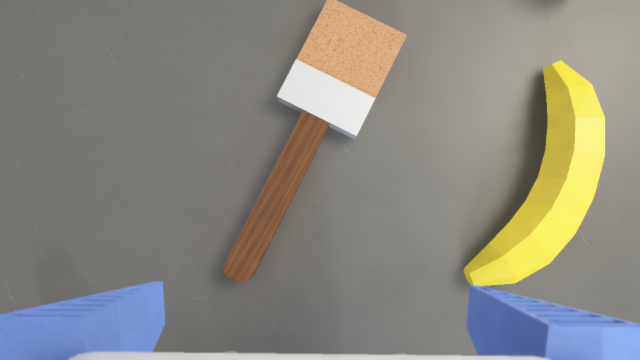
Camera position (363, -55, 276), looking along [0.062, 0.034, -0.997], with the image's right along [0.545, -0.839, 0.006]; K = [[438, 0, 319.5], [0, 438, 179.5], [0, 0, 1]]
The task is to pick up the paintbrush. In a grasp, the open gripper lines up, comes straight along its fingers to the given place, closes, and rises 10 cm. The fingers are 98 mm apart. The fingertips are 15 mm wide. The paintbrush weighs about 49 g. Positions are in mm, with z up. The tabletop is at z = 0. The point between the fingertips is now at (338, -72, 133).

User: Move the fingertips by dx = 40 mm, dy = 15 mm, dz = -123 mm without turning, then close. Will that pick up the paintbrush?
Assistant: Yes
